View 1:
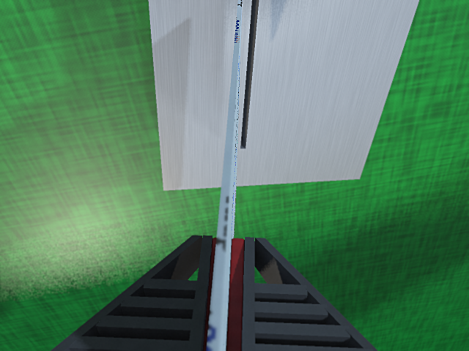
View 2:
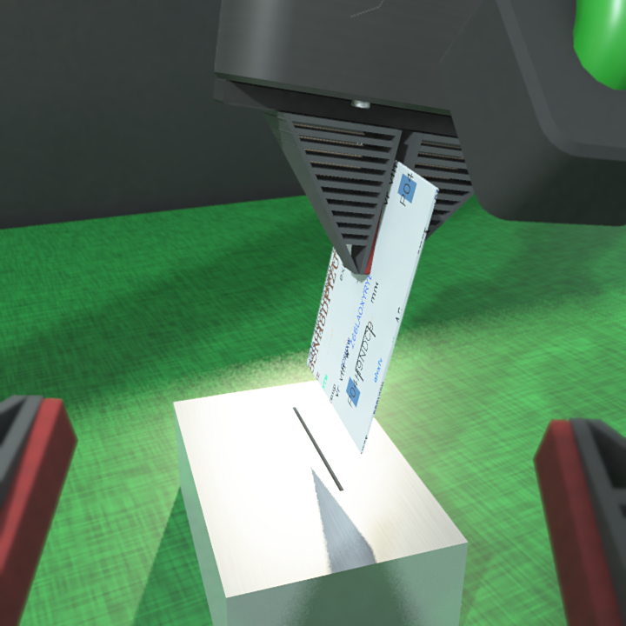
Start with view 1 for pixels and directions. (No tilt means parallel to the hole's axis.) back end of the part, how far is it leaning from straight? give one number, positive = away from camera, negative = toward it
-8.4°
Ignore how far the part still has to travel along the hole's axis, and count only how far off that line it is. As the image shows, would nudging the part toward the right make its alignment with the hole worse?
No
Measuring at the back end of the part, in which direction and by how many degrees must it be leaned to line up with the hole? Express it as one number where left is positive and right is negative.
-7.8°
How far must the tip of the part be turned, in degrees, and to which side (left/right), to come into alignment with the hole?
7.8 degrees, left
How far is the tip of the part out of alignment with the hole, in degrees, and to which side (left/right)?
7.8 degrees, right
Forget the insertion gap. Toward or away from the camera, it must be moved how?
Away from the camera
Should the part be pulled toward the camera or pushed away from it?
pushed
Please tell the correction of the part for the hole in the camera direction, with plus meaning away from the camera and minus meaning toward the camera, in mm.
+2 mm
